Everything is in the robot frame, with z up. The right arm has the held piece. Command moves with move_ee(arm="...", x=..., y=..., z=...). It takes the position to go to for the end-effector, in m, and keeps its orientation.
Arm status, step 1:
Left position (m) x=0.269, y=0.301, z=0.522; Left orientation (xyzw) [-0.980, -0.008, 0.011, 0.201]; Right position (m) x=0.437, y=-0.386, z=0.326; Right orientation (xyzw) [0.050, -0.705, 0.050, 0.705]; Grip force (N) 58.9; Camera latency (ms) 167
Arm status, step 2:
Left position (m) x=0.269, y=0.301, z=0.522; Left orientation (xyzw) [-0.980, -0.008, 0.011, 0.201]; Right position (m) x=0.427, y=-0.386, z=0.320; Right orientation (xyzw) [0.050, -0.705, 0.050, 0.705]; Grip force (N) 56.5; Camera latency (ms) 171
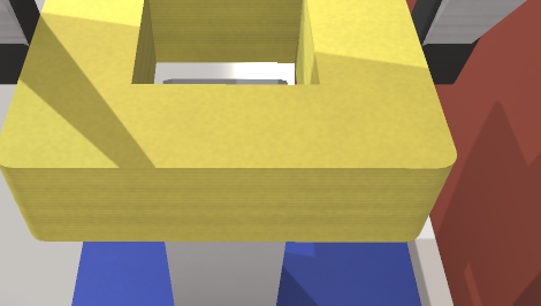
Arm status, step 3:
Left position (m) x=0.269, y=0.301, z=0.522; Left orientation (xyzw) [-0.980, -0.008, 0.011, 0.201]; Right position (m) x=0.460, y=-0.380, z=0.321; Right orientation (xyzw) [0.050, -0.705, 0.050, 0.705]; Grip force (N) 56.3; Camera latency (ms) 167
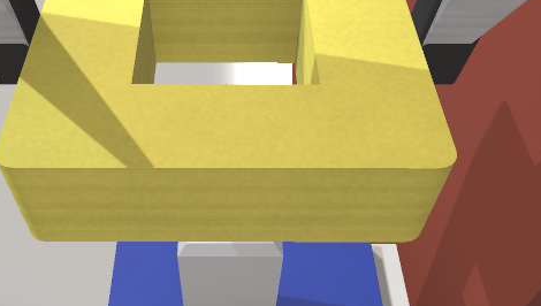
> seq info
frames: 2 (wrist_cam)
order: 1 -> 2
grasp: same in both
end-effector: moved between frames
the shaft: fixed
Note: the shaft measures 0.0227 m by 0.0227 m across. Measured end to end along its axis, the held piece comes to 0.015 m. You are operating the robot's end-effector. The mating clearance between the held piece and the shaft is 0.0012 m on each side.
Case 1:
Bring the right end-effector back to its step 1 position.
move_ee(arm="right", x=0.437, y=-0.386, z=0.326)
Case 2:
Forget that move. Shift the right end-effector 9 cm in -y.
move_ee(arm="right", x=0.460, y=-0.470, z=0.321)
